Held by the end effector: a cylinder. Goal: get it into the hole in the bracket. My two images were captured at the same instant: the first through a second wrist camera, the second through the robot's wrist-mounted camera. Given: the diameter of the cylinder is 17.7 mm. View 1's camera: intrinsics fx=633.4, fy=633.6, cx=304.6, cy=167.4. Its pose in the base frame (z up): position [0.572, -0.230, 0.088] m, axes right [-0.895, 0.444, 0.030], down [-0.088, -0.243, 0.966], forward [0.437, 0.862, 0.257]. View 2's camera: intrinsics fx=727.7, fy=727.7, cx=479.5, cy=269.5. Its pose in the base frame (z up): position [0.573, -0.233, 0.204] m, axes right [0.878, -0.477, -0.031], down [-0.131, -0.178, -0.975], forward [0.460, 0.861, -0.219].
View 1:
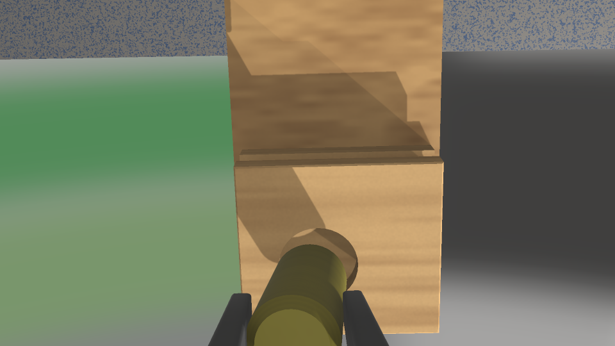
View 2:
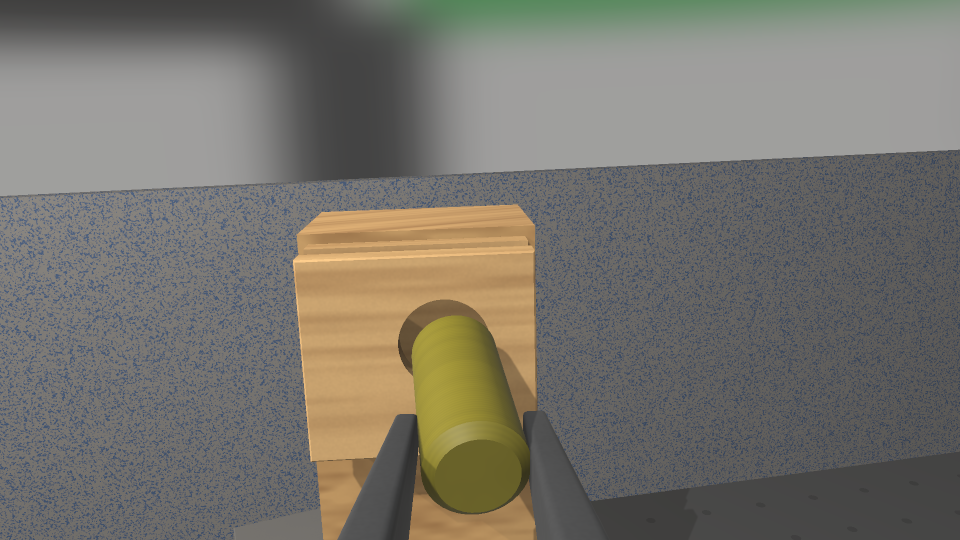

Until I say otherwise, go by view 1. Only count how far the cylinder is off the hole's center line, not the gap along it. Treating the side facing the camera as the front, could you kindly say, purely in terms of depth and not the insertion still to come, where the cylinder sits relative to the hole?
Behind it

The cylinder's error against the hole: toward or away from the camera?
Away
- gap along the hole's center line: 0.59 cm
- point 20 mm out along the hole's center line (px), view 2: [445, 377]
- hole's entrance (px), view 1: [318, 265]
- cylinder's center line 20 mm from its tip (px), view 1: [303, 303]
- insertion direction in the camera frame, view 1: [0.02, -0.26, 0.97]
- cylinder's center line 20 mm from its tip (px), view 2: [463, 399]

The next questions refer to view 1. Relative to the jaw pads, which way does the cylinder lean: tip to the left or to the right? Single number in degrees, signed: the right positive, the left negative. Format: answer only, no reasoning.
6

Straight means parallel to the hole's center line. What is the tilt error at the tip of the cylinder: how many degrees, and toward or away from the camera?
8° away from the camera
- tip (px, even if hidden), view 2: [453, 349]

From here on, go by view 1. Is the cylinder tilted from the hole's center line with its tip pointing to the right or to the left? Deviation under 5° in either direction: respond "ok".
ok

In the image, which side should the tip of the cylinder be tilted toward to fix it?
Left
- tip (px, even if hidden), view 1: [310, 277]
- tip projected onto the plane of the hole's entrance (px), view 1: [311, 267]

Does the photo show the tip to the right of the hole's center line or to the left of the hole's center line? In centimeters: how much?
left, 0.18 cm

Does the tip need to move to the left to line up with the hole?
no
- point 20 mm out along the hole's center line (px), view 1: [318, 301]
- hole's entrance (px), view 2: [444, 344]
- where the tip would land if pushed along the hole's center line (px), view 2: [452, 341]
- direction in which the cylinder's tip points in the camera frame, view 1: [0.09, -0.11, 0.99]
